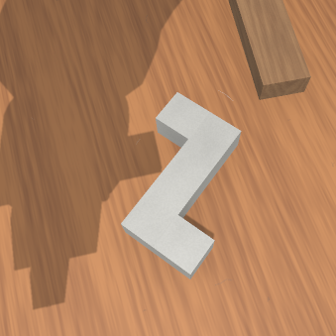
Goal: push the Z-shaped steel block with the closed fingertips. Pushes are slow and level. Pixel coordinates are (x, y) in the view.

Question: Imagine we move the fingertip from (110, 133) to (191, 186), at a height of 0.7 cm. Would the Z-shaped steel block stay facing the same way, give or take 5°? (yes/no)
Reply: yes
